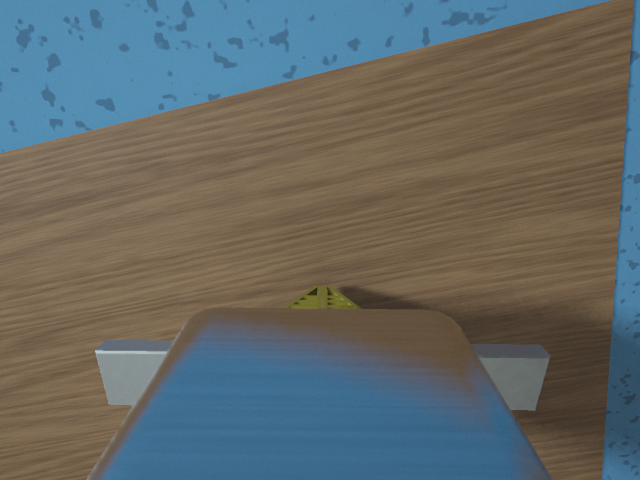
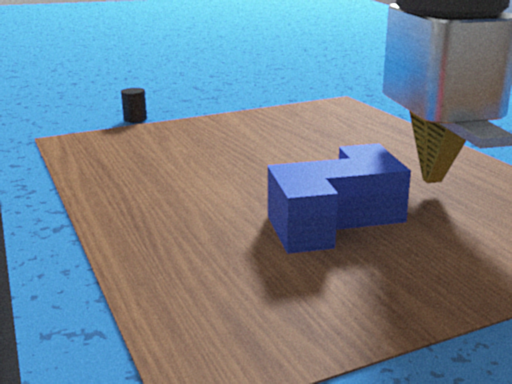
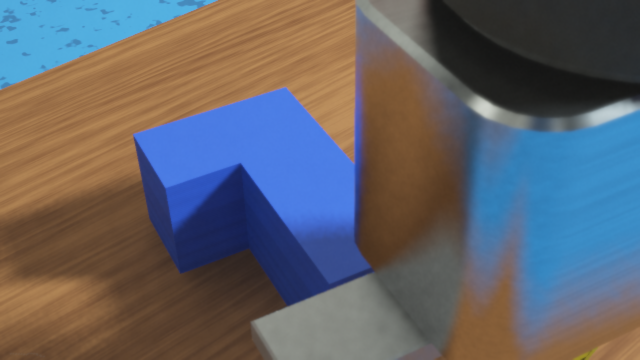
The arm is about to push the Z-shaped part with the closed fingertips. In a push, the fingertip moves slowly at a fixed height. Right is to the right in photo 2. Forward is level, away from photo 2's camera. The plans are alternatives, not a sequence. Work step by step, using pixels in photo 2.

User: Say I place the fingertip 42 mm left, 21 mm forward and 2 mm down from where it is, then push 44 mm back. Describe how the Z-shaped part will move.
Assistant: Center of mass: (337, 193)
Path: (359, 171) to (369, 198)
Looking along the push, its line passes 21 mm left of the center of mass.
Pushing on the left turns it clockwise.
Answer: It slides, and turns clockwise by about 25° (seen from above).

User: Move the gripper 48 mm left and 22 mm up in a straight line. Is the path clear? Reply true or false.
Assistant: Path of the gripper's tip: (432, 181) to (357, 149)
Height above the table: 8 mm to 30 mm
After 30 mm, a finger hits the Z-shaped part at (384, 147).
Answer: false

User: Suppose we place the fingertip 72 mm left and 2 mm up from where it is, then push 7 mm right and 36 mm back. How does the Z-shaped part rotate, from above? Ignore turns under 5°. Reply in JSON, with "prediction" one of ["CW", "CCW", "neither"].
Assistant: Center of mass: (337, 193)
Path: (317, 179) to (336, 202)
The line of the push goes through the center of mass.
That leaves almost no lever to turn it.
Answer: {"prediction": "neither"}

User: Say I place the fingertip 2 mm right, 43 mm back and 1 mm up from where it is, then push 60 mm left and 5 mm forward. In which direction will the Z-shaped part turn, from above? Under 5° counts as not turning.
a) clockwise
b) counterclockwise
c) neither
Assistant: Center of mass: (337, 193)
Path: (455, 207) to (348, 204)
The line of the push goes through the center of mass.
That leaves almost no lever to turn it.
Answer: c

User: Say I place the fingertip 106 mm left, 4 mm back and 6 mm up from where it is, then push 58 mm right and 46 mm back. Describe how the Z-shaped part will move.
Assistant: Center of mass: (337, 193)
Path: (264, 176) to (369, 206)
The line of the push goes through the center of mass.
The fingertip meets that side 40° from head-on, so it slides along it, and the force ends up right of the center of mass.
That turns it counterclockwise.
Answer: It slides, and turns counterclockwise by about 45° (seen from above).
